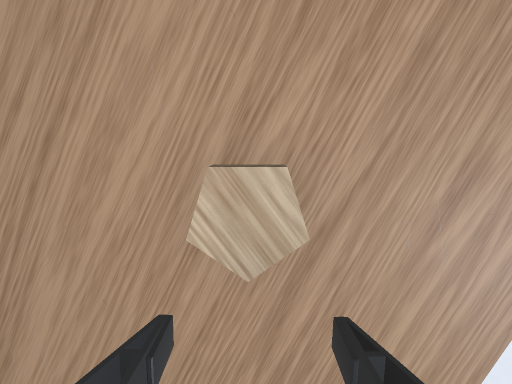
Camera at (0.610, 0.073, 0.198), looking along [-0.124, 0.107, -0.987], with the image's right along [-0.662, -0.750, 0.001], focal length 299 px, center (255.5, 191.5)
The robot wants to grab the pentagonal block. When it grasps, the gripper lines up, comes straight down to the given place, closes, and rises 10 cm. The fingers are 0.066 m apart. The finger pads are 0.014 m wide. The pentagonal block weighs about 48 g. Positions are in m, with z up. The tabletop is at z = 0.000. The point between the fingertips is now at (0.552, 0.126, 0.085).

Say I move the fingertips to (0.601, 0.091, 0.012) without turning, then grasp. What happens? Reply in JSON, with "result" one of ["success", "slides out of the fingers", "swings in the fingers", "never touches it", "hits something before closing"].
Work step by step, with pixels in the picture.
Open fingertips: (191, 170) and (297, 172)
Their height above the table: 0.012 m
Way in: clear.
The fingers overlap it by 0.009 m from their tips.
Width at the pads: 0.053 m
Once gripped, the pads press on it about 20° from head-on.
Weight: about 48 g
Center of mass: (248, 216), 0.029 m horizontally from the middle of where it's gripped
The pads can hold that.
Answer: {"result": "success"}

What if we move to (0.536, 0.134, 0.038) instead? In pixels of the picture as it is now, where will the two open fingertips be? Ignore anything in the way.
(205, 308) and (319, 309)

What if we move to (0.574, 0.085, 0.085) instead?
(208, 229) and (376, 231)

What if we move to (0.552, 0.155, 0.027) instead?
(165, 300) and (271, 301)

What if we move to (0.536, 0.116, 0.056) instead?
(224, 307) and (352, 308)
